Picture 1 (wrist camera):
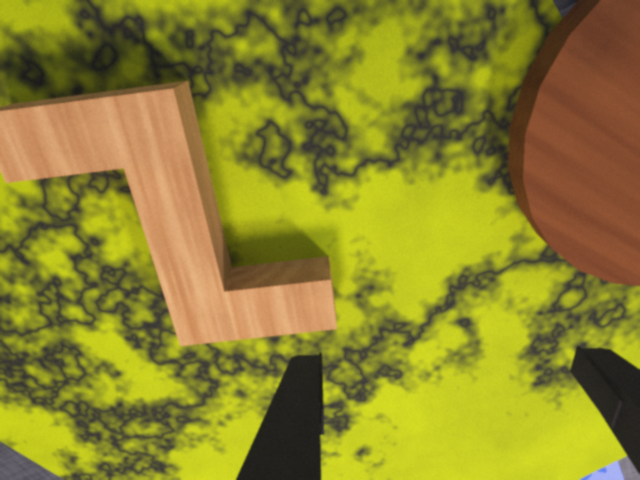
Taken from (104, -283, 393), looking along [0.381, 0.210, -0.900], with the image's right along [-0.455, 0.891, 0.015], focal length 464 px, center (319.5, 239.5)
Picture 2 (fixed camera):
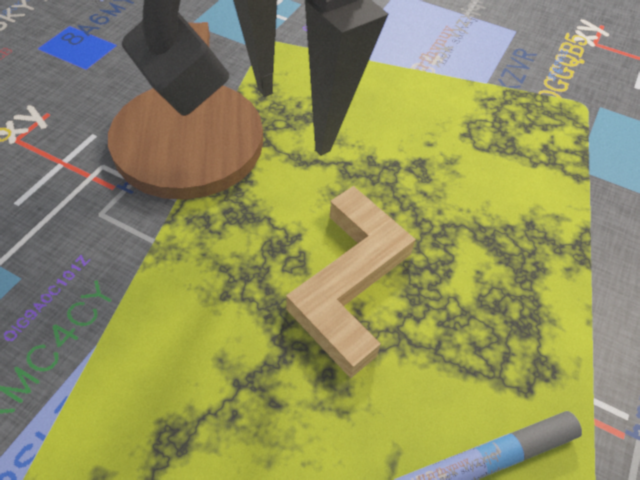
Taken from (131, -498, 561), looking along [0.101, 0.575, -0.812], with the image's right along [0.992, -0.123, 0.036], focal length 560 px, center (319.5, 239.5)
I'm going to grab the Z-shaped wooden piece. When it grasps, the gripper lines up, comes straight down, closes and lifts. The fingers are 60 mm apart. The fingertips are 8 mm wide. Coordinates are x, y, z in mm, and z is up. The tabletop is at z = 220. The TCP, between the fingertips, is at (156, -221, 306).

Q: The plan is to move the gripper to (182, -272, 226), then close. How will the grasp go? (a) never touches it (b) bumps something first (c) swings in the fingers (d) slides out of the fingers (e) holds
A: b

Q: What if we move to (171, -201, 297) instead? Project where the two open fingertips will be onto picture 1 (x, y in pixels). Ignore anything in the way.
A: (360, 403) and (575, 398)
